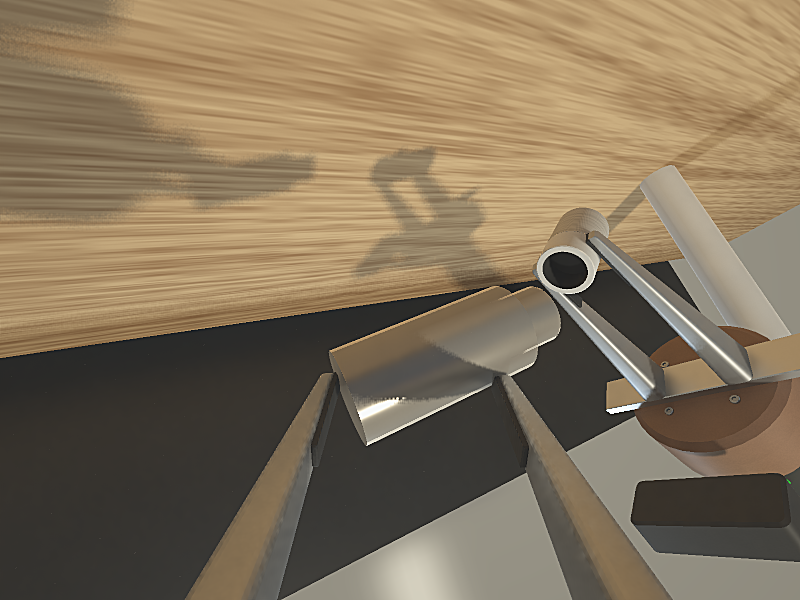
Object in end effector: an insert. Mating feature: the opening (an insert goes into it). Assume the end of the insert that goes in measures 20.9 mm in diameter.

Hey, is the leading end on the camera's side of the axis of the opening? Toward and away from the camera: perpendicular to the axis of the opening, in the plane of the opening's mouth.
yes

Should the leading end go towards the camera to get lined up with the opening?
no

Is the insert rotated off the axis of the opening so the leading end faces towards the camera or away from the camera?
towards

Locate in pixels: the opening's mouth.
(564, 270)

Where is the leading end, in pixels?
(540, 312)

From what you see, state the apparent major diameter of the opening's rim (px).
46 px

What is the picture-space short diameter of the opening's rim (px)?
37 px

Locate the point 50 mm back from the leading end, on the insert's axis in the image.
(420, 365)

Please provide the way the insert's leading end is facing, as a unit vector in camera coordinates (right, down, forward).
[0.89, -0.34, 0.31]

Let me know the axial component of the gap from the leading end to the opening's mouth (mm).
58.1 mm

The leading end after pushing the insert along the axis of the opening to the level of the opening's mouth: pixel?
(574, 239)
